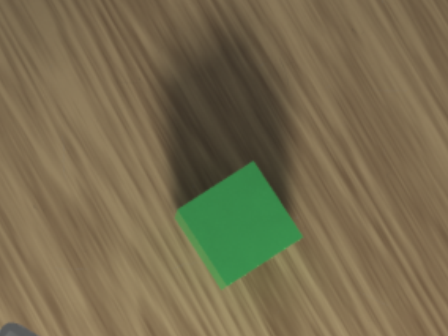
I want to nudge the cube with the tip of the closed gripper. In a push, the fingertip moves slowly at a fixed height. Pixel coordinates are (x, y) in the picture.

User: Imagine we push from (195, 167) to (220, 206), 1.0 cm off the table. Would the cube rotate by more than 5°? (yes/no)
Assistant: no
